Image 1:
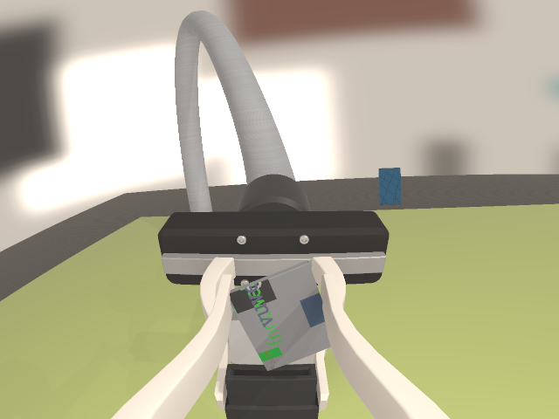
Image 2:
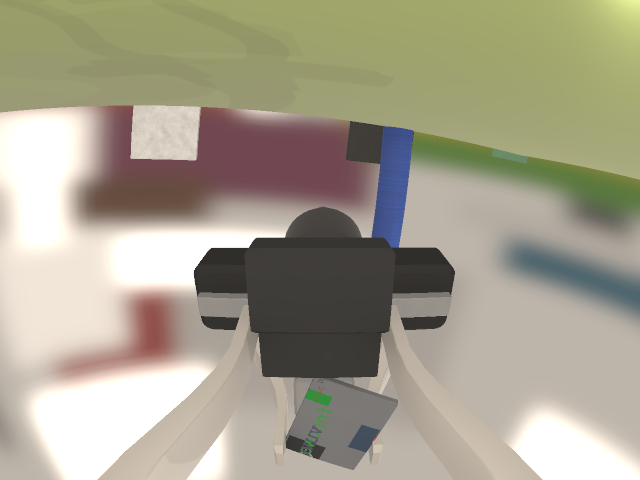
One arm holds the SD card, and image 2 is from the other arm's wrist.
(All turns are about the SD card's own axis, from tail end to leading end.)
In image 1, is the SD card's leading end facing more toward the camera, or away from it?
away
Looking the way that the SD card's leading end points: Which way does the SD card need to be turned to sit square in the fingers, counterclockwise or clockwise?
clockwise
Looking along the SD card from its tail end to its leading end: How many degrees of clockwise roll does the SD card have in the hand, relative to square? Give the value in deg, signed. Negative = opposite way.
-9
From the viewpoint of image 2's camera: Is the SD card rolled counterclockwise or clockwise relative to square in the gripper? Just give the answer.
clockwise
